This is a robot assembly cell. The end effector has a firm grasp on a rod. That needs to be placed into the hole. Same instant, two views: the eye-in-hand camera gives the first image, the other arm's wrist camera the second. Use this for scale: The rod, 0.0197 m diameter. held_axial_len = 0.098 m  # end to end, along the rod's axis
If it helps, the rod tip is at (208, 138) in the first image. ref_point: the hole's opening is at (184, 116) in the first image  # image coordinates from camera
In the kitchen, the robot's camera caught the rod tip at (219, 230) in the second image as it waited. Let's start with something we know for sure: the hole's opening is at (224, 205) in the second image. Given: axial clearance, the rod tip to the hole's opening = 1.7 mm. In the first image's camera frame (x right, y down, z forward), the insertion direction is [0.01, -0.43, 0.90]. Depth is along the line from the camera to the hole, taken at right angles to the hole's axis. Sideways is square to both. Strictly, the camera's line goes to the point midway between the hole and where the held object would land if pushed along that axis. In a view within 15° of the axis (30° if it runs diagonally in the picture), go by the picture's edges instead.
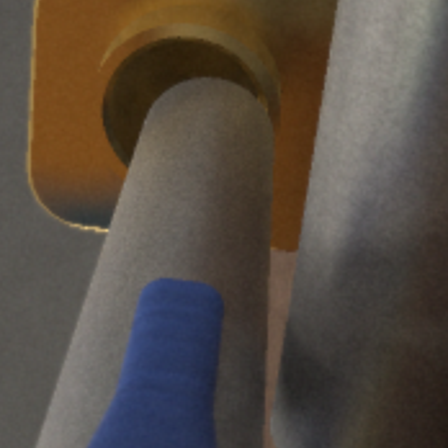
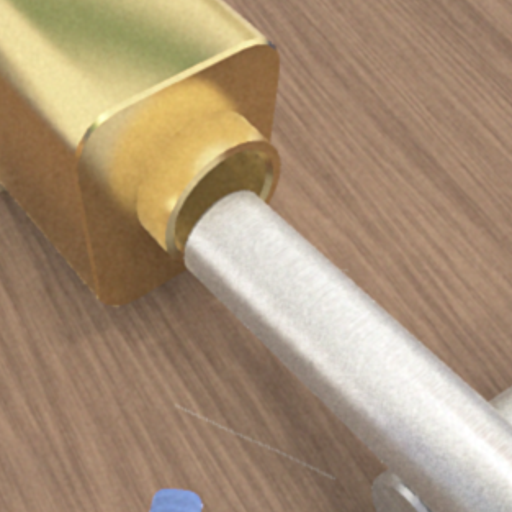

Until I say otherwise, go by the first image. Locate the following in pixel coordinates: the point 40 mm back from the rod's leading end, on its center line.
(187, 255)

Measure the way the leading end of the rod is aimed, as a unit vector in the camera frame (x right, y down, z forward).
[0.02, -0.40, 0.92]

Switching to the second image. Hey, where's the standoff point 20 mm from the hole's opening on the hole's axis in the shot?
(290, 272)

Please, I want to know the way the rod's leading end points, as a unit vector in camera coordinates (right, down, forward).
[-0.65, -0.69, 0.32]

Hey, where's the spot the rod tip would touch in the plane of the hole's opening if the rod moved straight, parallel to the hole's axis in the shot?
(214, 224)

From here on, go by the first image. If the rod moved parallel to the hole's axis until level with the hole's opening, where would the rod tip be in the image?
(209, 134)

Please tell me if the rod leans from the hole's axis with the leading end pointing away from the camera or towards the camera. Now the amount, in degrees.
Away, 2 deg

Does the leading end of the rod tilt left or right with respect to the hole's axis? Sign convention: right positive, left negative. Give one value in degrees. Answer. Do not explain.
1

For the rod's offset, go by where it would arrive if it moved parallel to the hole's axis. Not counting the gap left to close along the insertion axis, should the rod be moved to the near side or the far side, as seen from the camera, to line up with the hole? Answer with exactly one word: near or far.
near

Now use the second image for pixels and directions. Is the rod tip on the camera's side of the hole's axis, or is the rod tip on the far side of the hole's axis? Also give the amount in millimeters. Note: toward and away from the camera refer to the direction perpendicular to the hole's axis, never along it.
Far side, 2.2 mm

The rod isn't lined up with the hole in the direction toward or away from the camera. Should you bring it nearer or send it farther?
Nearer
